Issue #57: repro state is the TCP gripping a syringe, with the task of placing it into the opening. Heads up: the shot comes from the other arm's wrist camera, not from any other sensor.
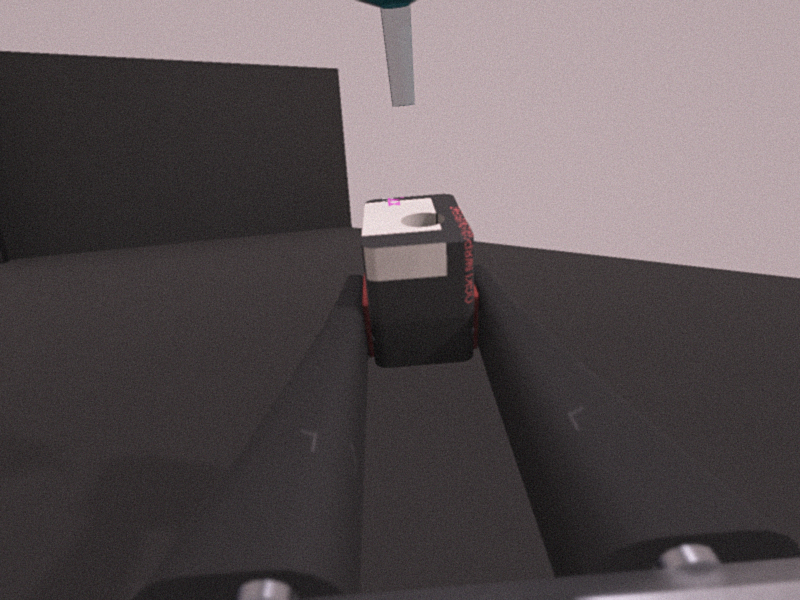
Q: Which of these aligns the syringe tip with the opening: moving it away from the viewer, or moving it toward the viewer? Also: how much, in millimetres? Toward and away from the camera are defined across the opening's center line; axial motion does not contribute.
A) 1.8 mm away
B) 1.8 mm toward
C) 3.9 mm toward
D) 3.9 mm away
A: C

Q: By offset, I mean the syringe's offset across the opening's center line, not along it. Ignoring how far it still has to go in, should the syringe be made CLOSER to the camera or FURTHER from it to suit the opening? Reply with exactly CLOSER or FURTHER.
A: CLOSER

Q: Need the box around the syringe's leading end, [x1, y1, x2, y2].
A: [392, 104, 414, 106]

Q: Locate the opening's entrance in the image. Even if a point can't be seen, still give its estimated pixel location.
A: [422, 219]

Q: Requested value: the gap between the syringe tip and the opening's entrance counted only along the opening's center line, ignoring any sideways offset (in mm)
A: 21.5

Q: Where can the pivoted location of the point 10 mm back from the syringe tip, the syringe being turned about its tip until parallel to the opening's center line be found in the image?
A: [399, 45]

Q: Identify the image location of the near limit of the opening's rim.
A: [423, 227]

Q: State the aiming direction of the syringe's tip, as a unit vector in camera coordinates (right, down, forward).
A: [0.09, 0.91, 0.41]

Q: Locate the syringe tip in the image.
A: [403, 105]

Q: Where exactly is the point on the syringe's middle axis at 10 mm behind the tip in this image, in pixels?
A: [398, 46]

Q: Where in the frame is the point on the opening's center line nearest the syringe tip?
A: [417, 106]

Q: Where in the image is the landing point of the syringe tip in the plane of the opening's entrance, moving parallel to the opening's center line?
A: [410, 214]
